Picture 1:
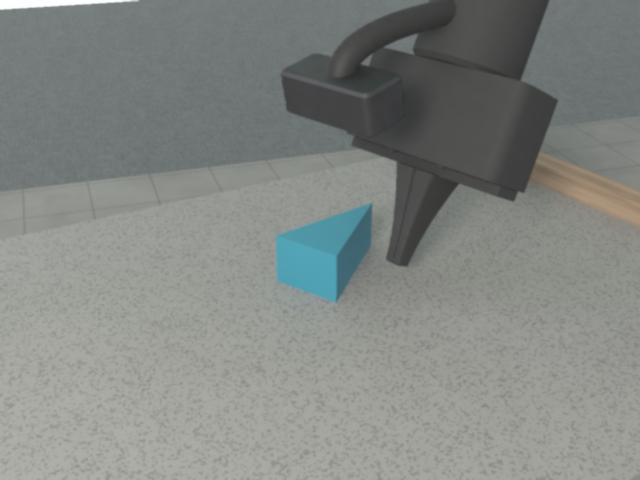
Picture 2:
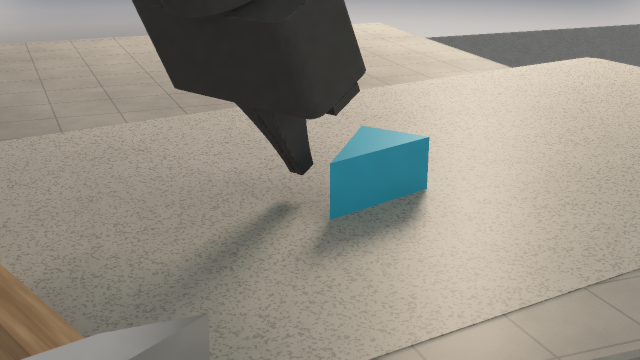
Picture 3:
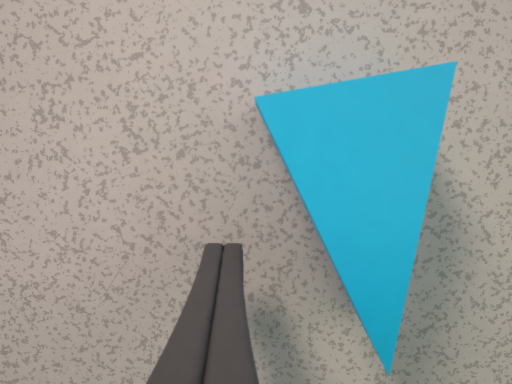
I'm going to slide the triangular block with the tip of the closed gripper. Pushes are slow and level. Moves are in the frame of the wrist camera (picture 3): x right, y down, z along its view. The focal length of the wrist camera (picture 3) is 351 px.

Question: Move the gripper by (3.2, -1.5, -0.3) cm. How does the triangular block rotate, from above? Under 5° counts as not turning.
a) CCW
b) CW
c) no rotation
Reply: a

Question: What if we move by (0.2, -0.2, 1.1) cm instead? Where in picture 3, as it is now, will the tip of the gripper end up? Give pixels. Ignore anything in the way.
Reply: (234, 239)
